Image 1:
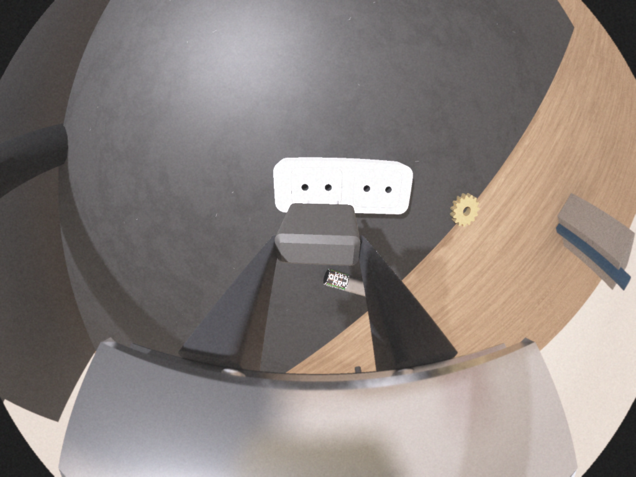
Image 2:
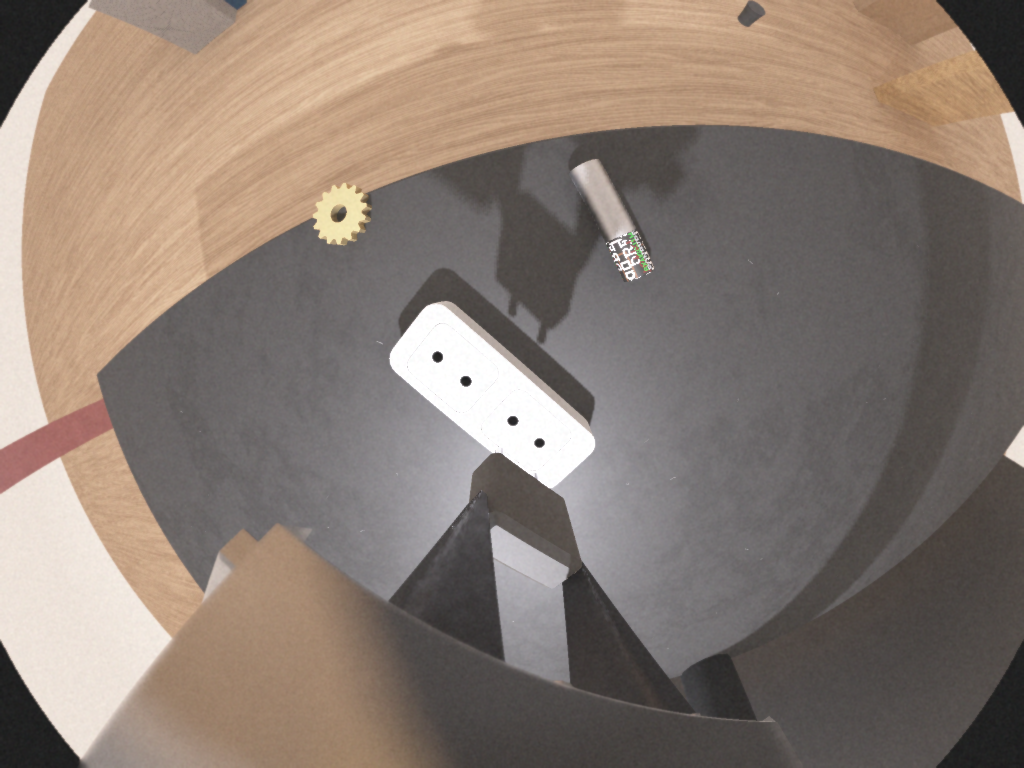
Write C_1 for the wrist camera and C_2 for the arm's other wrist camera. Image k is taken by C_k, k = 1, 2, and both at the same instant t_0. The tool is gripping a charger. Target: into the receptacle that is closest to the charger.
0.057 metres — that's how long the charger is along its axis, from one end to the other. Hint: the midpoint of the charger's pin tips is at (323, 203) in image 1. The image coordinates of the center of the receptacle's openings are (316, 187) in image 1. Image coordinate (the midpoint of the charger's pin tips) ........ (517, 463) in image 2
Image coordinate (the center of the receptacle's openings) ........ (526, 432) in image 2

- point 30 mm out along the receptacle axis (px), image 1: (316, 198)
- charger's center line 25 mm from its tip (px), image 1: (321, 220)
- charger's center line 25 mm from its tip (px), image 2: (520, 497)
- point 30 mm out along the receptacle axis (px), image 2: (525, 459)
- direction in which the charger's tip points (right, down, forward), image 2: [-0.03, -0.29, 0.96]
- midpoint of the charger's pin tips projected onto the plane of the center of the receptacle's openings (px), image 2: (519, 427)
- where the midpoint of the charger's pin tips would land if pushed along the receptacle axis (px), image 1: (322, 187)

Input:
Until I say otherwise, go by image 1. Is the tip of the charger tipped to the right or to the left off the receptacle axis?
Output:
right

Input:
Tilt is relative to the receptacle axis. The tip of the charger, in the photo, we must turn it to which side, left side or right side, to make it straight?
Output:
left

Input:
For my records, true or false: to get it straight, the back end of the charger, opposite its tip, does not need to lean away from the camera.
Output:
True

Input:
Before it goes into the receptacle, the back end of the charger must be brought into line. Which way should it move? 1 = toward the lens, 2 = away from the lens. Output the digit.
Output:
1

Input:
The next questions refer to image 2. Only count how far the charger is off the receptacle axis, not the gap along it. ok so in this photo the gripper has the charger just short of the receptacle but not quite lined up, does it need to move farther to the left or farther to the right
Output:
farther to the right

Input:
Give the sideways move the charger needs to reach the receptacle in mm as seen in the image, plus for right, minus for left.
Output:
+3.6 mm
